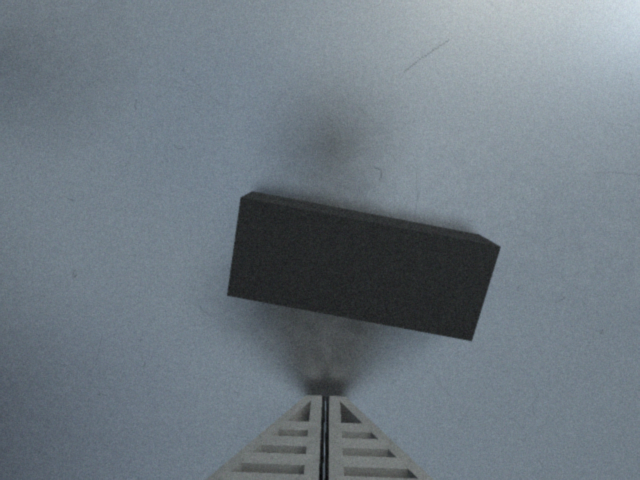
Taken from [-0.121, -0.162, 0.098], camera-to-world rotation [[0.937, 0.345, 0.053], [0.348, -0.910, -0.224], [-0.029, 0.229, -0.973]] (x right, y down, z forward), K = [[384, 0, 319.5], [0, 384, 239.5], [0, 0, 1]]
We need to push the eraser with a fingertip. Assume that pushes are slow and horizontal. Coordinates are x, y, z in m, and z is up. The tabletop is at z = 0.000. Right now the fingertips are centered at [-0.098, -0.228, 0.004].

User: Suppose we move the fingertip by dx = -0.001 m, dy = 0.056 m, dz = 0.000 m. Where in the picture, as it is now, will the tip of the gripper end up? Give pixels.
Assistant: [400, 220]

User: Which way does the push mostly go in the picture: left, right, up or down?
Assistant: up

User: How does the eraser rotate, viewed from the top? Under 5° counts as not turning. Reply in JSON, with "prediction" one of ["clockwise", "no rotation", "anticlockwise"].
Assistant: {"prediction": "anticlockwise"}

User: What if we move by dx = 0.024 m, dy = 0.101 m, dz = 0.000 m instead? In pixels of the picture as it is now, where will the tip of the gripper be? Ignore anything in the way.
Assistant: [584, 71]

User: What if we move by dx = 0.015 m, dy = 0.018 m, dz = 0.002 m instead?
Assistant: [403, 376]

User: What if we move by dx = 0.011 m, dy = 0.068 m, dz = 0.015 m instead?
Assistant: [493, 199]
